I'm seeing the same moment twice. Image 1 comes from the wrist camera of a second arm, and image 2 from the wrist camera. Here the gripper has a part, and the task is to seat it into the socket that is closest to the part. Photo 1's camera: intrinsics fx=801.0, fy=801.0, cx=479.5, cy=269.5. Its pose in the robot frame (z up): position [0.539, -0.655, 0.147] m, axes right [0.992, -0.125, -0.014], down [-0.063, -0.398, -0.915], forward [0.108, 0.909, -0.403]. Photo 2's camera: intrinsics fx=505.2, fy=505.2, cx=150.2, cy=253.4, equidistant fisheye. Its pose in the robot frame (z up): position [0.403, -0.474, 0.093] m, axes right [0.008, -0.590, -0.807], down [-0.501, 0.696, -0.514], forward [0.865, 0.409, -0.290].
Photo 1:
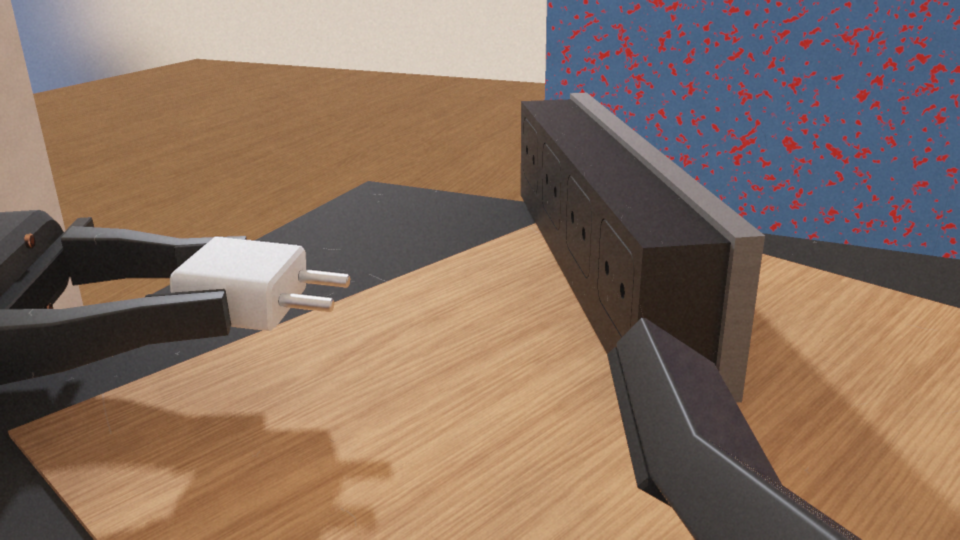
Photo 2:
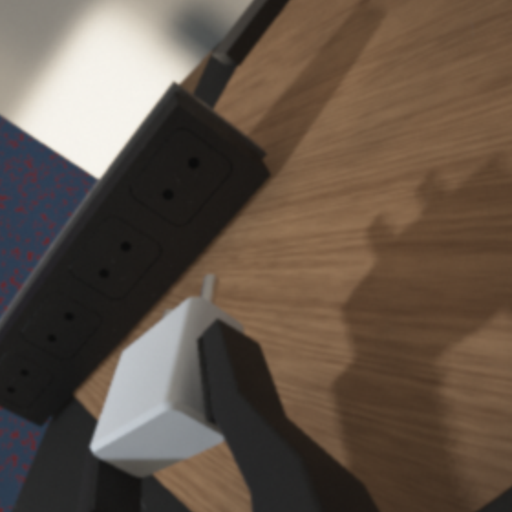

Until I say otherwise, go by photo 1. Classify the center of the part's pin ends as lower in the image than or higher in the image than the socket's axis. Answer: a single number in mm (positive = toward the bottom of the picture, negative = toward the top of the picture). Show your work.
Tip at (341, 293), socket at (614, 279)
Gap along the axis ≈ 92.0 mm
Pushed straight in, it lands at (614, 275)
Its miss has a component of 3.9 px toward the top of the picture
Scale that way ≈ 2.94 px/mm
Offset = 3.9 / 2.94 = 1.3 mm
Final answer: -1.3
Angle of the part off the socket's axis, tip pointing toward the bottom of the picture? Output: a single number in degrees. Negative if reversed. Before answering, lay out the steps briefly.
Tip at (341, 293)
50 mm back along its center line: (194, 276)
If it were straight, that would be at (183, 303)
The difference has a component of 26.5 px toward the top of the picture
At about 3.06 px/mm, that's 26.5 / 3.06 = 8.7 mm
Its back end leans asin(8.7 / 50) = 10° that way, so its tip points toward the bottom of the picture
Final answer: +10
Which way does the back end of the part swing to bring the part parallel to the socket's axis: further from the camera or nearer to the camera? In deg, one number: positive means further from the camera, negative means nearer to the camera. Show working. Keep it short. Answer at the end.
If it were straight, the part would be seen about 94° from end-on
It's seen about 104° from end-on
Its back end leans 104 - 94 = 10° further from the camera, so its tip points nearer to the camera
Final answer: -10
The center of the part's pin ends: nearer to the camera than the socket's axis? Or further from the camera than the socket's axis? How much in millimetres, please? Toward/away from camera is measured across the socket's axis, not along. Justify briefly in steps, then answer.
Photo 1: tip at (341, 293), socket at (614, 279)
Photo 2: tip at (190, 296), socket at (180, 179)
Let g be the gap along the axis, d the offset away from photo 1's camera, and s the offset downward in photo 1
s ≈ -1.3 mm
In photo 1 it looks 88.5 mm out along the axis: 0.96 g + 0.27 d = 88.5
In photo 2 it looks 33.6 mm out along the axis: 0.37 g + 0.88 d + 0.3 s = 33.6
Solving: g = 92.2 mm, d = -0.2 mm
Final answer: nearer, 0.2 mm
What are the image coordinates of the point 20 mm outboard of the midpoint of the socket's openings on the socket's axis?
(556, 282)
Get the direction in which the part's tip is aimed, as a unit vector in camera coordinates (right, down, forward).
[0.99, 0.11, -0.08]
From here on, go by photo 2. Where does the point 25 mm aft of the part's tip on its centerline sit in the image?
(175, 363)
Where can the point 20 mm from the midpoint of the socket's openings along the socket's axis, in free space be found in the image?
(183, 196)
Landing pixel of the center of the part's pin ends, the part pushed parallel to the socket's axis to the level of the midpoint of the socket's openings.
(178, 178)
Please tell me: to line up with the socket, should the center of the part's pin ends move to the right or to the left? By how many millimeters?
right, 1.2 mm
